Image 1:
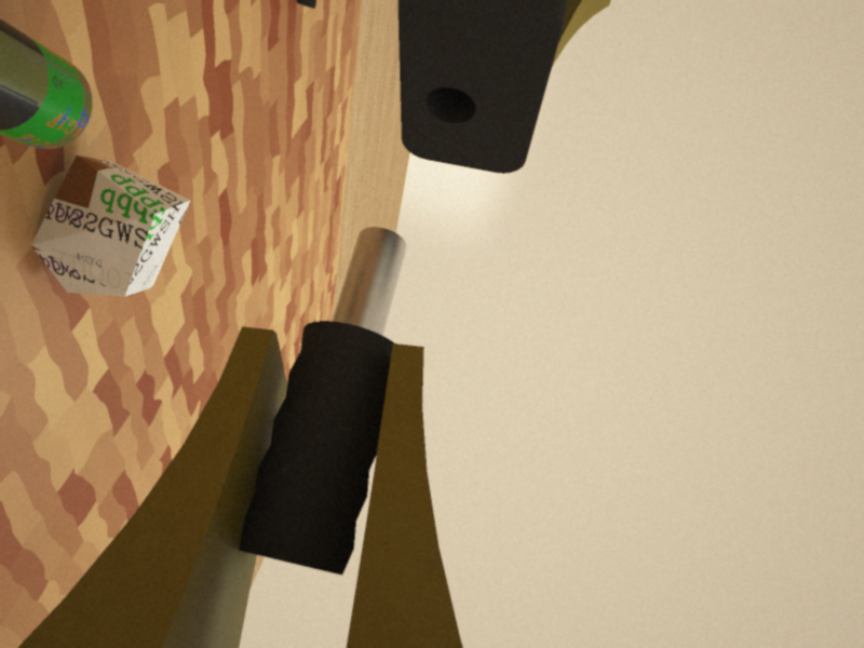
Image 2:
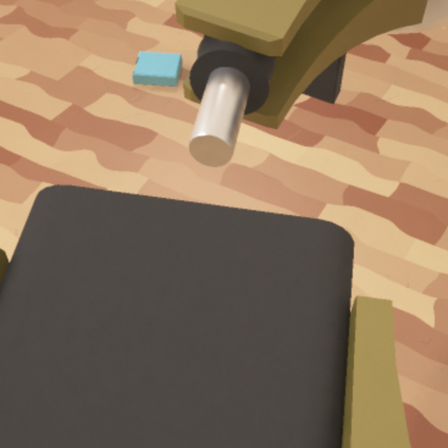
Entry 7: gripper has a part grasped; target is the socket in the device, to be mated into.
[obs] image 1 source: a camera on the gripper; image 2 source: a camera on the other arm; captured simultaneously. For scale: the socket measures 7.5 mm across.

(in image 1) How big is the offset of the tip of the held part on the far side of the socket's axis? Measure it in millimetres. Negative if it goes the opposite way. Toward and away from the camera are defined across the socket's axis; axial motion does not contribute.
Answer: -0.2

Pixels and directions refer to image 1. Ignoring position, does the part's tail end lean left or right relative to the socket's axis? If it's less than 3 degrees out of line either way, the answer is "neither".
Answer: neither

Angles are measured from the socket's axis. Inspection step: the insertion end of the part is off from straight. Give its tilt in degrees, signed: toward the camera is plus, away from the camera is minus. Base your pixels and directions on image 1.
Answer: -1.8°

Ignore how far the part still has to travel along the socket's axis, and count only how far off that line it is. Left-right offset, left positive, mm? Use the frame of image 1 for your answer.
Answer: 4.6 mm

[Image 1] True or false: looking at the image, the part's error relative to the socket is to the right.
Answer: False
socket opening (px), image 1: (450, 105)
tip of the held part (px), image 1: (383, 240)
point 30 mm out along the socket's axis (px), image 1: (407, 289)
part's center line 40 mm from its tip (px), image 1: (292, 554)
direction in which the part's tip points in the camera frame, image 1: [0.22, -0.90, 0.39]
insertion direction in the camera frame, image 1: [0.20, -0.91, 0.35]
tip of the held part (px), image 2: (210, 151)
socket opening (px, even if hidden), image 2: (170, 266)
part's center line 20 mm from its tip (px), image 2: (234, 64)
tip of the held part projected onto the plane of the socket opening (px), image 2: (179, 288)
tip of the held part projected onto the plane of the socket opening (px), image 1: (420, 96)

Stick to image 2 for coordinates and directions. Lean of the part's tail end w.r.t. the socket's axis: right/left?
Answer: right

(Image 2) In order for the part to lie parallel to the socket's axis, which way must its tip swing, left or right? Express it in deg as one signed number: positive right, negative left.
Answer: 2.1
